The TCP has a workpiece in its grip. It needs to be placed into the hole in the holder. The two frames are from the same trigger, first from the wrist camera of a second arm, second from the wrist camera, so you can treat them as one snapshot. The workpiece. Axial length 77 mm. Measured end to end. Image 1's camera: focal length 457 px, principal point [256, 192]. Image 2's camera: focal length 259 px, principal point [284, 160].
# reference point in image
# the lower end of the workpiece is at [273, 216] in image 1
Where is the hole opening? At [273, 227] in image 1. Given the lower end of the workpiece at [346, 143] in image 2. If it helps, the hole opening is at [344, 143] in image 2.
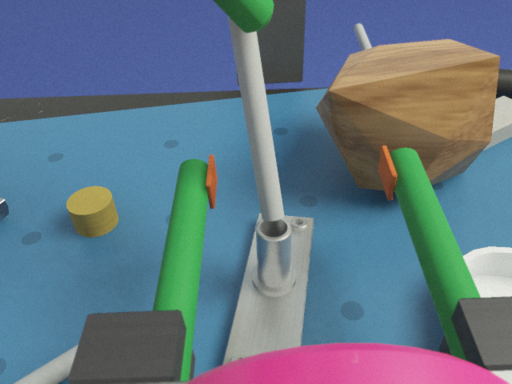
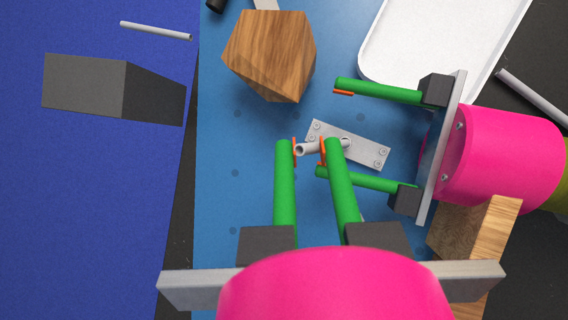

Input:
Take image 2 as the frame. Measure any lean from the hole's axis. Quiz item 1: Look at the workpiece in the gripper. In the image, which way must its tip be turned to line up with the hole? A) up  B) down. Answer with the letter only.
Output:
B
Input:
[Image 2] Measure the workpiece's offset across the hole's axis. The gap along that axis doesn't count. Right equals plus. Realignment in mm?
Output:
-0.7 mm
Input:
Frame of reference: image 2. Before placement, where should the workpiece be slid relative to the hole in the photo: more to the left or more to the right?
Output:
It should be slid more to the left.
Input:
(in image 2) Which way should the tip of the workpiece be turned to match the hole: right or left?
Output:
Left
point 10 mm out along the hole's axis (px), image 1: [273, 203]
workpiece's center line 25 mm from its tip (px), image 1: [260, 137]
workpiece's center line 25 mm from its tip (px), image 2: [334, 145]
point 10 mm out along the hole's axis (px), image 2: [345, 142]
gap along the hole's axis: 5.3 mm
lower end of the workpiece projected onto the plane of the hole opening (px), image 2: [345, 143]
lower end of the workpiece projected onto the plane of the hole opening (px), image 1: [273, 229]
